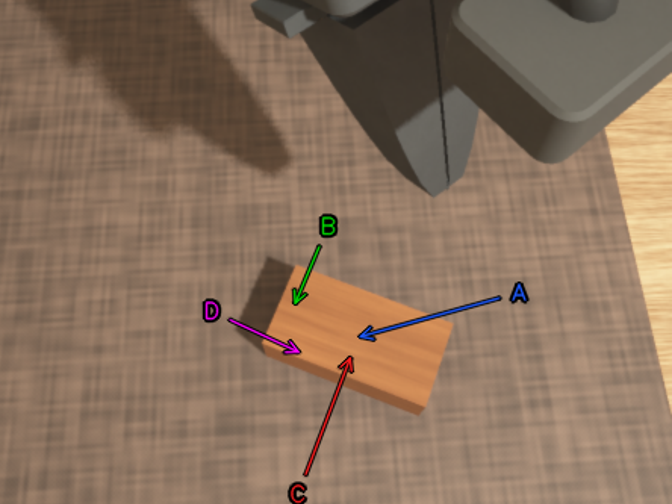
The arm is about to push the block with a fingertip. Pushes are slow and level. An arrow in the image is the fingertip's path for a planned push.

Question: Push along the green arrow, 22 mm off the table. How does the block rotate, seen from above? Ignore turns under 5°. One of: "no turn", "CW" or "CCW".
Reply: CCW

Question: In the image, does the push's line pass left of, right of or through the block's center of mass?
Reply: Left of it

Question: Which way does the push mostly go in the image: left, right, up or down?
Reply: down

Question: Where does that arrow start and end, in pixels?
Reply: From (319, 246) to (295, 303)
